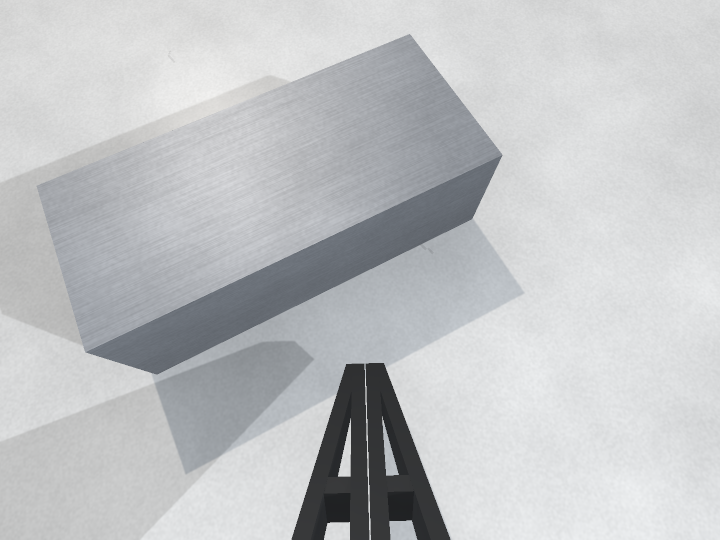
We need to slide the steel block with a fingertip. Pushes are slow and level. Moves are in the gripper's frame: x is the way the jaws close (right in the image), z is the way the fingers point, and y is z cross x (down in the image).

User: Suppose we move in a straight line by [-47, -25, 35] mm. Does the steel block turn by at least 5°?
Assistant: Yes.

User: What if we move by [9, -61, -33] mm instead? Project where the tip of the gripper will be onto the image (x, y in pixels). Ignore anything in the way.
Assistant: [508, 20]

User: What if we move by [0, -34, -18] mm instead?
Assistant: [362, 277]

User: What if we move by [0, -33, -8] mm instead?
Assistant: [361, 241]

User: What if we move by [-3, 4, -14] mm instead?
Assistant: [350, 448]
